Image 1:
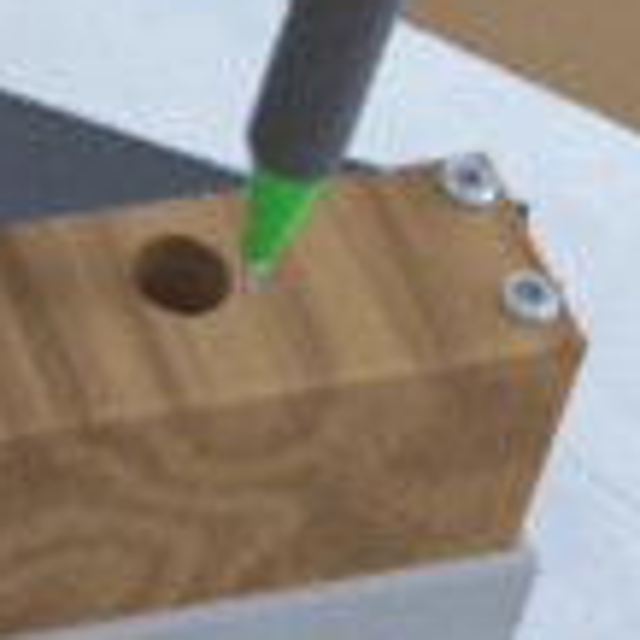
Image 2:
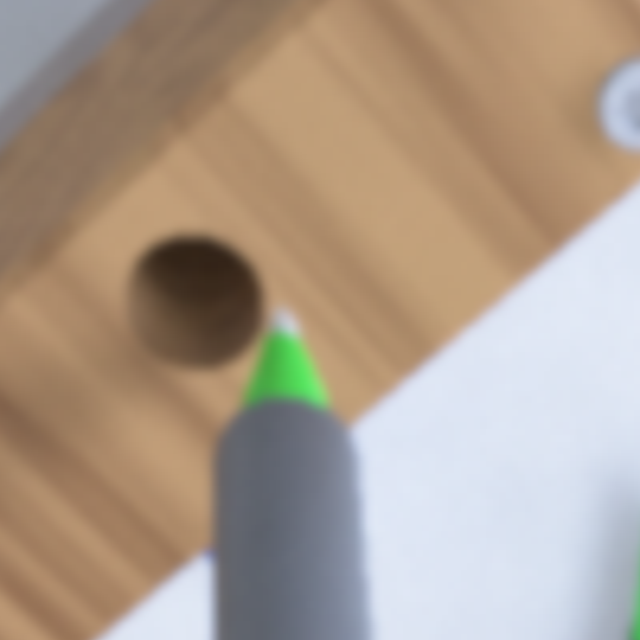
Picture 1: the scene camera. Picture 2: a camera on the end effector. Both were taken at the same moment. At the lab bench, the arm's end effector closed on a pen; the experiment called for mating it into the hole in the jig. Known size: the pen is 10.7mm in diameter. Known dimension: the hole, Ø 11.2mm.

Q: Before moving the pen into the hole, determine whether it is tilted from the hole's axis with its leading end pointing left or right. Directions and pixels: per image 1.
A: left

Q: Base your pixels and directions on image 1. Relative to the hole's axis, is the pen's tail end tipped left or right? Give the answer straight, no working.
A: right

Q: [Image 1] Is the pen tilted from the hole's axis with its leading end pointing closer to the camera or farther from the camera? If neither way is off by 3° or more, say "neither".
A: neither

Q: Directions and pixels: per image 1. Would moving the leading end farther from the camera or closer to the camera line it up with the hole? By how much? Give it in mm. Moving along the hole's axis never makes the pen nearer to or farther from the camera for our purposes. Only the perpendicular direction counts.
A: farther, 1.0 mm

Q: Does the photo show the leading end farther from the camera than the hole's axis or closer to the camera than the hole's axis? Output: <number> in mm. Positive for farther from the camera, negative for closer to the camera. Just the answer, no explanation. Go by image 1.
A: -1.0
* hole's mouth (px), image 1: (181, 274)
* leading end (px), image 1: (242, 289)
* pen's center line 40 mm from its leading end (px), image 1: (328, 48)
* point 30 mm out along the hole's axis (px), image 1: (230, 90)
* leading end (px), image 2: (281, 315)
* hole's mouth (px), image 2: (195, 303)
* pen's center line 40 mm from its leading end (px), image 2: (290, 571)
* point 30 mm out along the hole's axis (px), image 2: (173, 481)
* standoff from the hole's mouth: 2.0 mm
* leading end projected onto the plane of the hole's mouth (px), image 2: (281, 304)
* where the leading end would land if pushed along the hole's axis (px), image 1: (239, 300)
